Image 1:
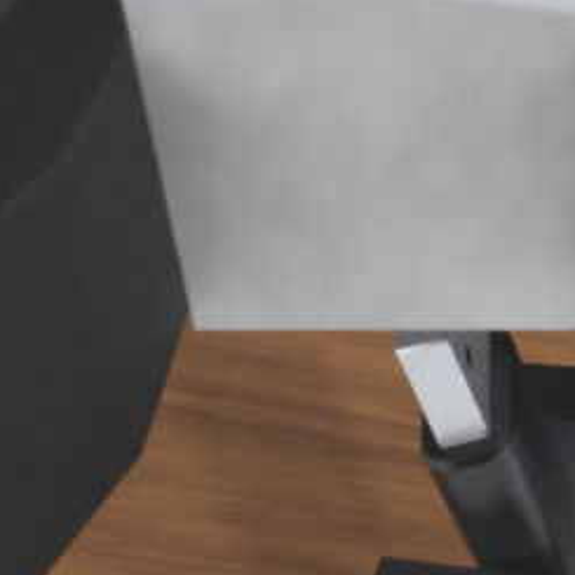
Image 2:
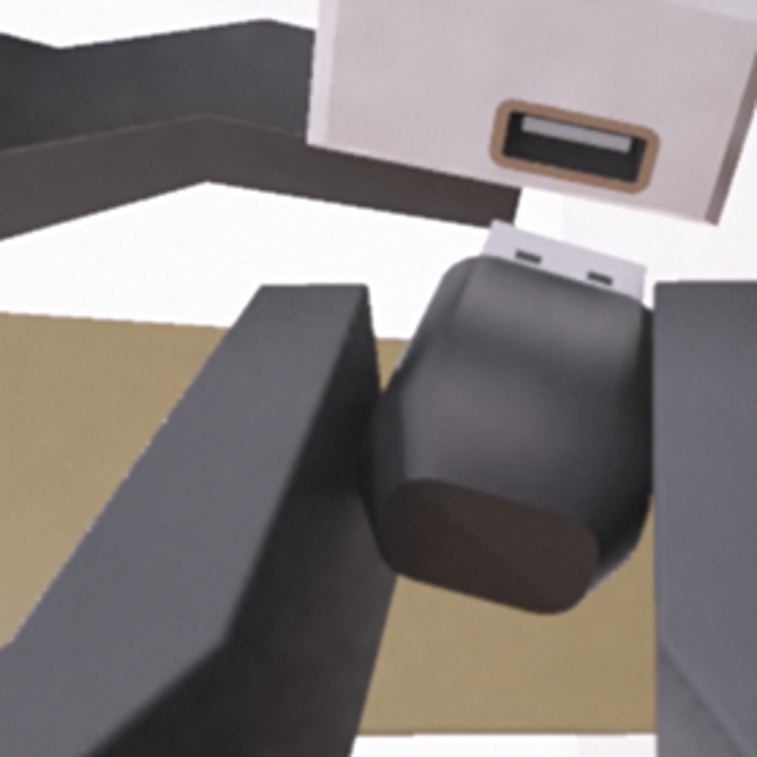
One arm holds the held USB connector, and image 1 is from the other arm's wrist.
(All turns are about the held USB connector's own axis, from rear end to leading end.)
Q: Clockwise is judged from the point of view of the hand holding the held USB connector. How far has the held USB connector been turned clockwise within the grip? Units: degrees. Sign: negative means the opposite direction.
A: 17
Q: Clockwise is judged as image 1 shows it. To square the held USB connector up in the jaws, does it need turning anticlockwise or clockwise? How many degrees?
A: 17° clockwise
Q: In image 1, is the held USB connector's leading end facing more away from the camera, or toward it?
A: toward
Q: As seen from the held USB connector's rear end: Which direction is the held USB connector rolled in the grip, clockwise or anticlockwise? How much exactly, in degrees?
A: 17° clockwise
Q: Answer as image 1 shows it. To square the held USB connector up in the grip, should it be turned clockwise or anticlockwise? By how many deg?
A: 17° clockwise
